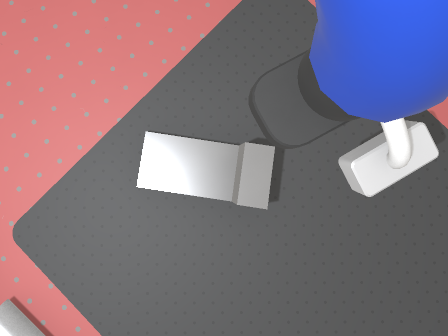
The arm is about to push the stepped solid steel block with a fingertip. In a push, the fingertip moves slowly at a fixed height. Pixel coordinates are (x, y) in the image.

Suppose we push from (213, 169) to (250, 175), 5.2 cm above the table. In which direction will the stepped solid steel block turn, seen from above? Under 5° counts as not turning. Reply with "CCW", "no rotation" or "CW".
no rotation
